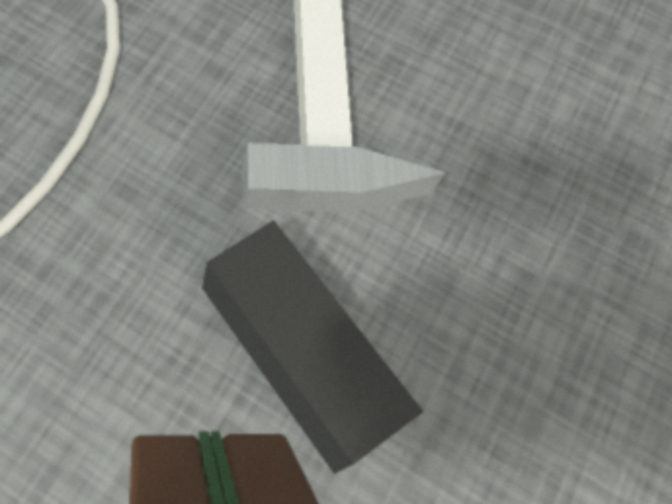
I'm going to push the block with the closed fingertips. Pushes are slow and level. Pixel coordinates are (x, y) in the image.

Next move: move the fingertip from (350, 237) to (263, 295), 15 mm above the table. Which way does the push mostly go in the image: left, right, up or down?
left

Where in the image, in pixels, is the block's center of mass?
(303, 344)

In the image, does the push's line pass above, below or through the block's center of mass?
Above it

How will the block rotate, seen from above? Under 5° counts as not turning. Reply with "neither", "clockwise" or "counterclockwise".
counterclockwise
